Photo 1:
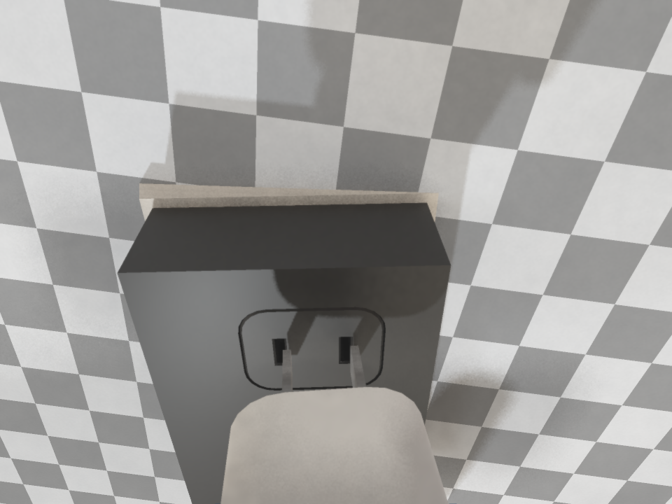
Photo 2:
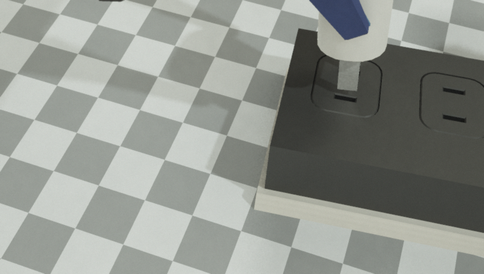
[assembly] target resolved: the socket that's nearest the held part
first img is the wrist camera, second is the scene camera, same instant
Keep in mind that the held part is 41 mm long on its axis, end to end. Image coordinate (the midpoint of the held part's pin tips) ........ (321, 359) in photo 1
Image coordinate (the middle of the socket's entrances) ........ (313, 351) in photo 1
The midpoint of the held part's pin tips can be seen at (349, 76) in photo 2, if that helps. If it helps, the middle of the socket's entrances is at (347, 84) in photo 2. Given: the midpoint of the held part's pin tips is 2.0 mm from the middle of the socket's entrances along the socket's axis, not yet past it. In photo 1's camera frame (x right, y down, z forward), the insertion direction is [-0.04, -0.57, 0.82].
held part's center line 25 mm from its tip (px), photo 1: (330, 473)
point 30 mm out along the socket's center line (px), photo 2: (365, 11)
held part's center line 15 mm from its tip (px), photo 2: (352, 40)
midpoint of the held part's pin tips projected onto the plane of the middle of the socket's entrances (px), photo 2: (347, 81)
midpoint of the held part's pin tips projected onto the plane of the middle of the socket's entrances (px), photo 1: (320, 351)
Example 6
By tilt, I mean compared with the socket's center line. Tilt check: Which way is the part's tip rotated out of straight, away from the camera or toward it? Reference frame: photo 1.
The tip is rotated 6° away from the camera.
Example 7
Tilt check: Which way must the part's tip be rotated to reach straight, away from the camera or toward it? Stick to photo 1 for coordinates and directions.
The tip must be rotated 6° toward the camera.
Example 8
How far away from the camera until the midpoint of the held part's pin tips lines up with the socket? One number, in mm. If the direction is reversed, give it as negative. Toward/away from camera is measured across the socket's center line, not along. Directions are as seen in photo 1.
0.0
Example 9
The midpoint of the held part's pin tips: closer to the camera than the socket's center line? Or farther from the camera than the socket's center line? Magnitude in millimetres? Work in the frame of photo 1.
0.0 mm
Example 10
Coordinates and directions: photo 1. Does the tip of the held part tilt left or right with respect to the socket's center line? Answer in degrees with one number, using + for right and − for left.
-3
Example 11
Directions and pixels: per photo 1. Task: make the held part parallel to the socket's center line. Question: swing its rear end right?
no
